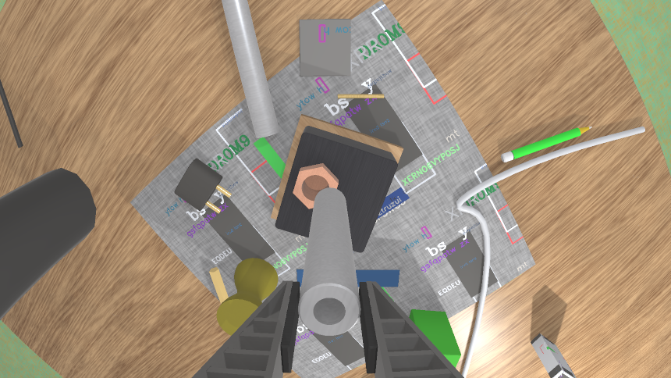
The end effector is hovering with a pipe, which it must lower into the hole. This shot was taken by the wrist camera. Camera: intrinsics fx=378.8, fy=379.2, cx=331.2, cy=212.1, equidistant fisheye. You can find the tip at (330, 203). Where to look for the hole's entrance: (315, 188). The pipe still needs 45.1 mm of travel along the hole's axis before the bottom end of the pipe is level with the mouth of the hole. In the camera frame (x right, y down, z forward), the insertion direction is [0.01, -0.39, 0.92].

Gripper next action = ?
Swing the pipe's tail end 6 degrees away from the camera, pivoting on its tip. Move the pipe 11.0 mm left and 7.1 mm away from the camera. Then push it straight in.
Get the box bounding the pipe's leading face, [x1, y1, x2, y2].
[314, 187, 345, 218]
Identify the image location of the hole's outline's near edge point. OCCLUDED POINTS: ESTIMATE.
(316, 175)
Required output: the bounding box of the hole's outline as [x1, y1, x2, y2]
[301, 175, 329, 201]
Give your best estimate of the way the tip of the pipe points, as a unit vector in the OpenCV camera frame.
[0.00, -0.29, 0.96]
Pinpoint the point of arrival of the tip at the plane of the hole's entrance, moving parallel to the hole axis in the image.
(331, 180)
